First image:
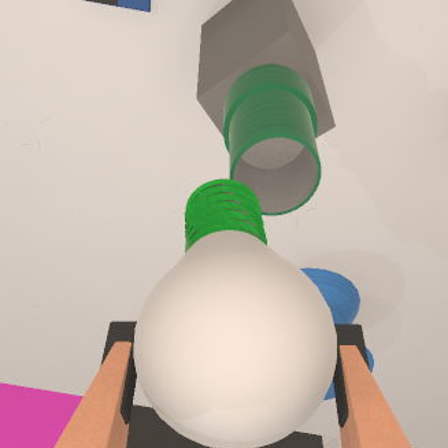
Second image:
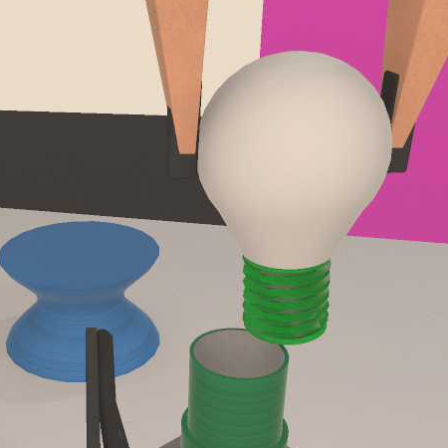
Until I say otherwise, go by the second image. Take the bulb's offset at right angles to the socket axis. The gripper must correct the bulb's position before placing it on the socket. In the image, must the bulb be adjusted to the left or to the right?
To the left
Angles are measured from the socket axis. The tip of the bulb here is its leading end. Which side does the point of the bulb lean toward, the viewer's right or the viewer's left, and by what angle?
The viewer's right, 3°
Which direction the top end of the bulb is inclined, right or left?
It is inclined to the left.
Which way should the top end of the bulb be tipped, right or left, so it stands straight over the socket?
It should be tipped right.
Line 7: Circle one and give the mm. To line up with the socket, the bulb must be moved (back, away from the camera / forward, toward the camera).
Forward, toward the camera, 15.3 mm
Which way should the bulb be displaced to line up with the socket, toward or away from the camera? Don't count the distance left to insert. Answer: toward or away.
toward
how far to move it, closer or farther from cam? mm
closer, 15.3 mm
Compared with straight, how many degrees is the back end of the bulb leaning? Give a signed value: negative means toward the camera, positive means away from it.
-2°
